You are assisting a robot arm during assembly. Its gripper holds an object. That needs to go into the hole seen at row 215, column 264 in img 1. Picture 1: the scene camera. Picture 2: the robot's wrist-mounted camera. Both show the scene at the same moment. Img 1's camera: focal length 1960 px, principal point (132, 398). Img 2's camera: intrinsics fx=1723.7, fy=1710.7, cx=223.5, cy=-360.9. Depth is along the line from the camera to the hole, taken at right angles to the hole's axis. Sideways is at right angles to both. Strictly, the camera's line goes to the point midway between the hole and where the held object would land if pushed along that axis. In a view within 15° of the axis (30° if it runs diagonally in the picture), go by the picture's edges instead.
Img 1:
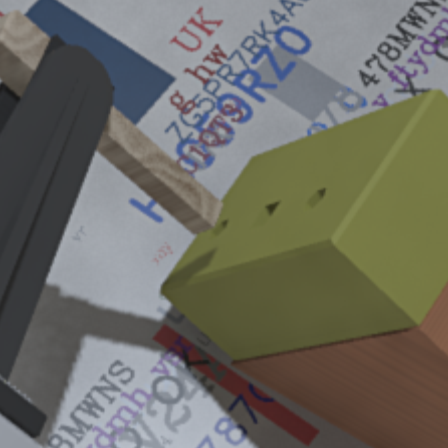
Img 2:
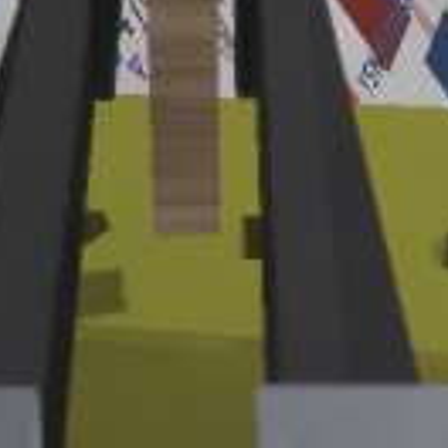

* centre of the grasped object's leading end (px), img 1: (209, 220)
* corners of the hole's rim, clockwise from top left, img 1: (264, 205), (281, 200), (264, 224), (248, 229)
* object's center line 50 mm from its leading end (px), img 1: (74, 102)
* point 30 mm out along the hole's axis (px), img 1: (183, 139)
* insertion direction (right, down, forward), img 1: [0.72, 0.63, 0.30]
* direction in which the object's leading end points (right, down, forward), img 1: [0.70, 0.56, 0.45]
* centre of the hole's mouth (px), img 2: (266, 238)
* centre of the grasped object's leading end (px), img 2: (187, 214)
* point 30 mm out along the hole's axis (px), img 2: (239, 32)
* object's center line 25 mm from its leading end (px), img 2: (184, 50)
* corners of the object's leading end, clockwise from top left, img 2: (155, 191), (220, 191), (220, 238), (153, 239)
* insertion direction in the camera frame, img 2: [0.12, 0.95, 0.30]
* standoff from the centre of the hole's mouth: 9 mm
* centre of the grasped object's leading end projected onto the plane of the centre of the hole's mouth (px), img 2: (196, 278)
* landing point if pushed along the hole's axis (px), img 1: (234, 243)
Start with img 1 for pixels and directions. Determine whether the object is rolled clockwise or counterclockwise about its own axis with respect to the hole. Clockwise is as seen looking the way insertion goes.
counterclockwise
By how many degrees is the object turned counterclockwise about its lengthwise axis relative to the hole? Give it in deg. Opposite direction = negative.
+14.1
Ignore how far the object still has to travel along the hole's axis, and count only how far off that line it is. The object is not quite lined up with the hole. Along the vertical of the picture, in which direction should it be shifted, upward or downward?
Upward
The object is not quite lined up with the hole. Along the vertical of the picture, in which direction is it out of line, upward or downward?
Downward
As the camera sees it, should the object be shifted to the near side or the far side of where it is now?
the near side
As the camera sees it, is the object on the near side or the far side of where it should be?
the far side
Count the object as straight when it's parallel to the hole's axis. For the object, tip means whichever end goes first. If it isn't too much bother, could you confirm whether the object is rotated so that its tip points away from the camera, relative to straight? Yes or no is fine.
Yes
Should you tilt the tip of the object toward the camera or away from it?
toward
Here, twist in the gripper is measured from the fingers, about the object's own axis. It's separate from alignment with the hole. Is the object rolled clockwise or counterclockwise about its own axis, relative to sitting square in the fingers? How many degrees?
0.0°
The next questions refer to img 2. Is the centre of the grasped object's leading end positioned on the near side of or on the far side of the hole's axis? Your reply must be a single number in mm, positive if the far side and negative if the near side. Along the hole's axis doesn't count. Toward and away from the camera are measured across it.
-6
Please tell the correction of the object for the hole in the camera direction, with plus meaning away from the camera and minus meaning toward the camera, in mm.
+6 mm
